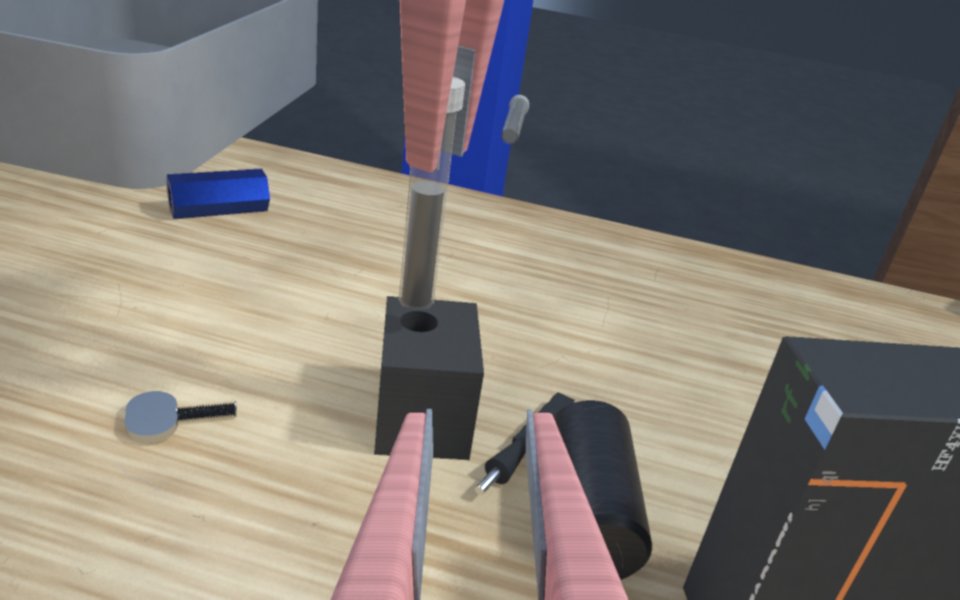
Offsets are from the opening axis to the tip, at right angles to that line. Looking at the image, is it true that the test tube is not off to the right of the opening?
Yes
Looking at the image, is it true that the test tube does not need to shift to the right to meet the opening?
No
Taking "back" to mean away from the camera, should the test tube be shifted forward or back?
back
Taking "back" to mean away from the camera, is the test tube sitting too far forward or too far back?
too far forward
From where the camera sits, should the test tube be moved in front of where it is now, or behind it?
behind
